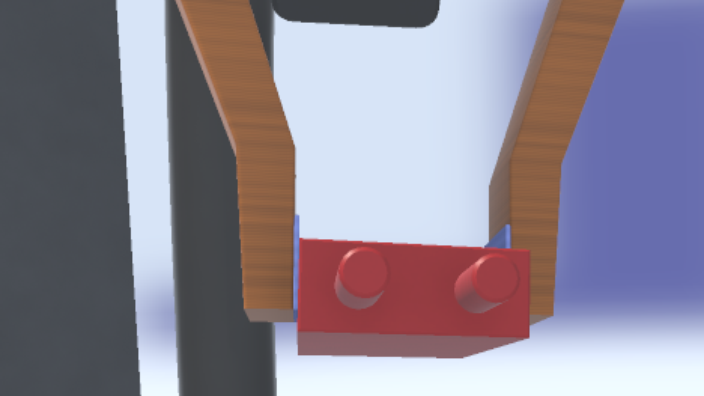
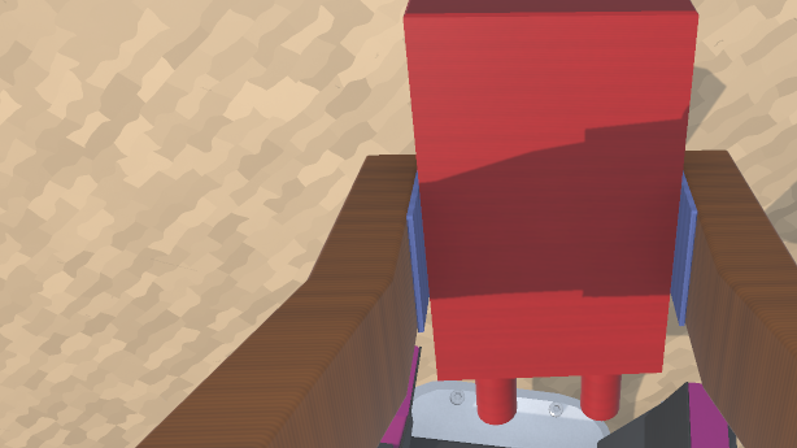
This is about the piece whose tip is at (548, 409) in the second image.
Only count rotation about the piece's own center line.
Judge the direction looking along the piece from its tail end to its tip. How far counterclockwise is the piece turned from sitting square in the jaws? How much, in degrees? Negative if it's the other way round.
+1
